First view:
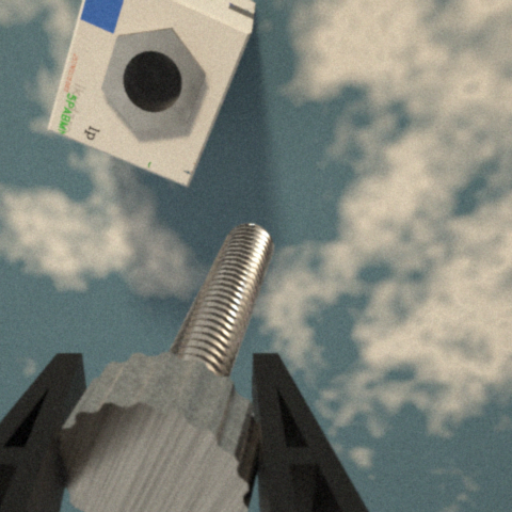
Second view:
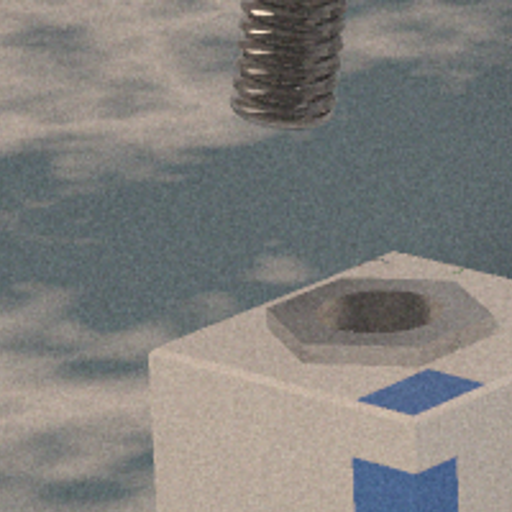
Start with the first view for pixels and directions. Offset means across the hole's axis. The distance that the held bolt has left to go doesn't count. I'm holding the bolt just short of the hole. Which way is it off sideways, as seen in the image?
Right.

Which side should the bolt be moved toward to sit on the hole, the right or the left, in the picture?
left

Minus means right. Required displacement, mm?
31.2 mm

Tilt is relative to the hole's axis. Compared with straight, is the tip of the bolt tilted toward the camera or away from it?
The tip is tilted 2° toward the camera.

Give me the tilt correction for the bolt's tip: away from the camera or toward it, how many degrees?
Away from the camera, 2°

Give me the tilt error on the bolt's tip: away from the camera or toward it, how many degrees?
Toward the camera, 2°

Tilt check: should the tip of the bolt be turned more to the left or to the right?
left

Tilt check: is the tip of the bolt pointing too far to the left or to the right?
right

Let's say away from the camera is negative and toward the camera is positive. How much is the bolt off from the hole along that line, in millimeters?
-28.5 mm

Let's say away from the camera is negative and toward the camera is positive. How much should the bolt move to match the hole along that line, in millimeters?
+28.5 mm
